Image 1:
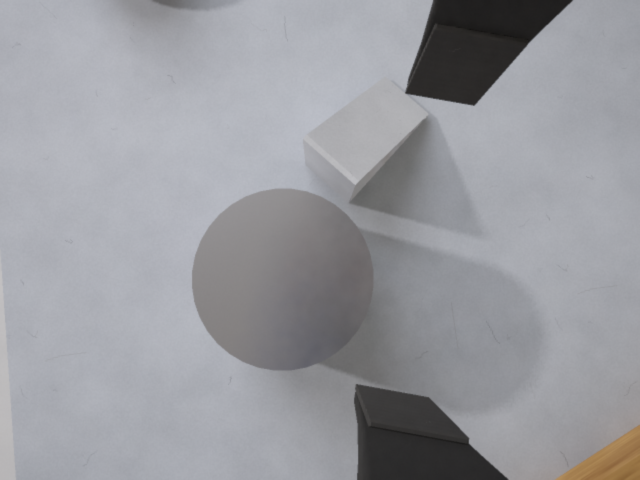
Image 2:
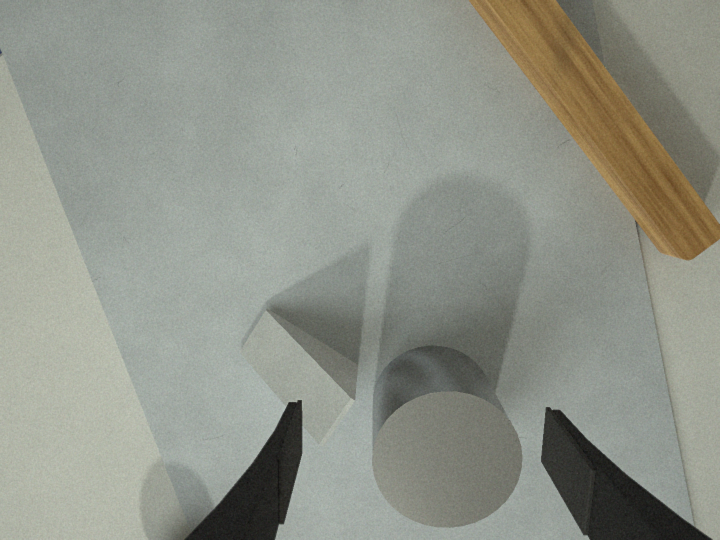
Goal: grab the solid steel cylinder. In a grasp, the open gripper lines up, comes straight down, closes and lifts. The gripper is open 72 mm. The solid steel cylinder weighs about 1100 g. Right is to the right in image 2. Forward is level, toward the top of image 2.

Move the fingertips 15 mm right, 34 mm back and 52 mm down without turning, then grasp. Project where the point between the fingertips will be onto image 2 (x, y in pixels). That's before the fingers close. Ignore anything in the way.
(445, 443)

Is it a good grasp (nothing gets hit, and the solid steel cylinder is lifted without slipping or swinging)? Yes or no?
Yes
